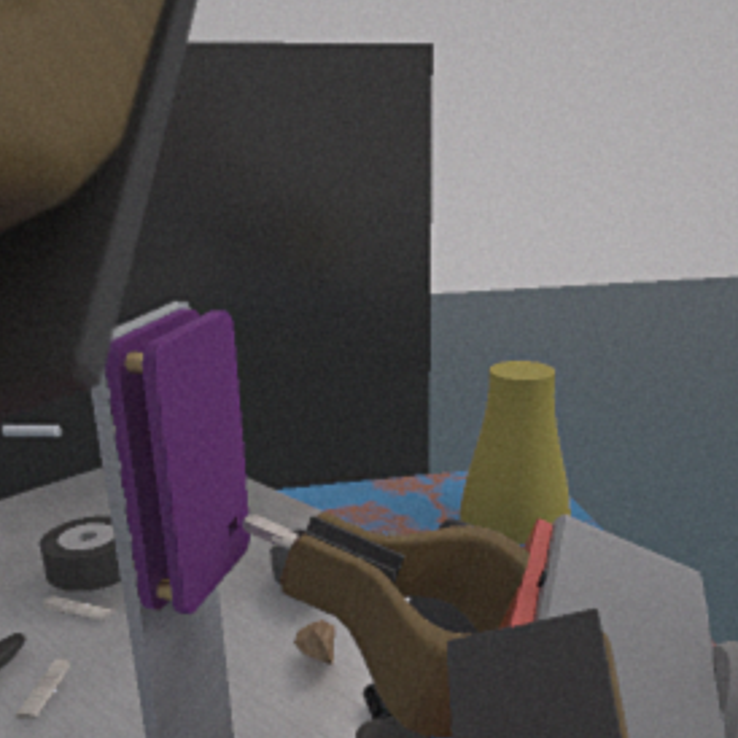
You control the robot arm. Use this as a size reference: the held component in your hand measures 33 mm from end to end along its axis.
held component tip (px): (245, 520)
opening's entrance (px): (233, 526)
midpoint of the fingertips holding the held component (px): (296, 548)
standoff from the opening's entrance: 2.4 mm
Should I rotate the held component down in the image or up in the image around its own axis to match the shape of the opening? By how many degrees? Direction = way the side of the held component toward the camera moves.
Hard to tell from this view: somewhere between 17.0° up and 50.0° down. A closer look or another angle would help.
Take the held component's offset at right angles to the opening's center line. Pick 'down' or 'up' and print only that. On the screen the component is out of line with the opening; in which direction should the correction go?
down
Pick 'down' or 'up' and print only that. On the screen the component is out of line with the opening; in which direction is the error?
up
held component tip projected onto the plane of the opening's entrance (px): (237, 519)
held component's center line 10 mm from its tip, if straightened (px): (278, 524)
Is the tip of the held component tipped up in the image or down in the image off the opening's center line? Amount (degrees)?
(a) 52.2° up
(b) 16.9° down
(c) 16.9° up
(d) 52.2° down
c
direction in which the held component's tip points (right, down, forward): [-0.91, -0.39, 0.10]
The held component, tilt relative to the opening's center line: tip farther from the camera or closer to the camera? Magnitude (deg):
Hard to tell from this view: somewhere between 27.0° closer and 5.0° farther. A closer look or another angle would help.
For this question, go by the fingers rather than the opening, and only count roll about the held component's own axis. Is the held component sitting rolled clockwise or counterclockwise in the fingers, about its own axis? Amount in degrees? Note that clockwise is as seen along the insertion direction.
Unclear from this view: somewhere between 47.0° clockwise and 20.0° counterclockwise. I'd look again from closer, or from another side.
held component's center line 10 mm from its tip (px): (277, 535)
